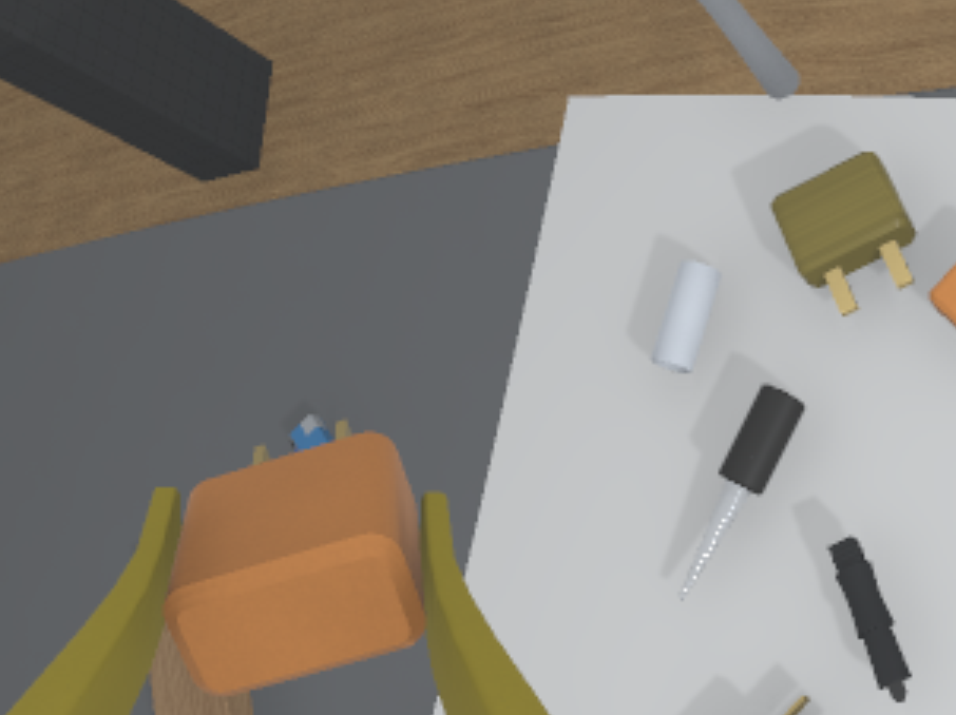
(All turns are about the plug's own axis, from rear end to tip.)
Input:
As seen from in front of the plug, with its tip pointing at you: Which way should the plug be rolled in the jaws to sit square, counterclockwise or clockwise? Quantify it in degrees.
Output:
Counterclockwise, 19.7 degrees
